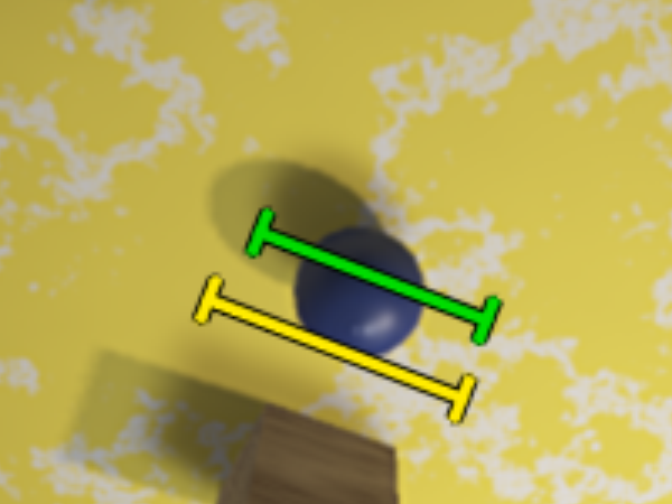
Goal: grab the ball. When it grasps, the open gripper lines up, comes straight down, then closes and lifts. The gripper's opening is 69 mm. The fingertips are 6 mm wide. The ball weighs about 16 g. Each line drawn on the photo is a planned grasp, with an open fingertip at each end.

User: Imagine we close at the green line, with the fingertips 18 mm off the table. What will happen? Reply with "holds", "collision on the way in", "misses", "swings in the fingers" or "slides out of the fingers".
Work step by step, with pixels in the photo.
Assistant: Open fingertips: (260, 232) and (486, 320)
Way in: clear.
The fingers overlap it by 19 mm from their tips.
Width at the pads: 35 mm
Once gripped, the pads press on it about 10° from head-on.
Weight: about 16 g
Center of mass: (359, 292), 6 mm horizontally from the middle of where it's gripped
The pads can hold that.
Answer: holds
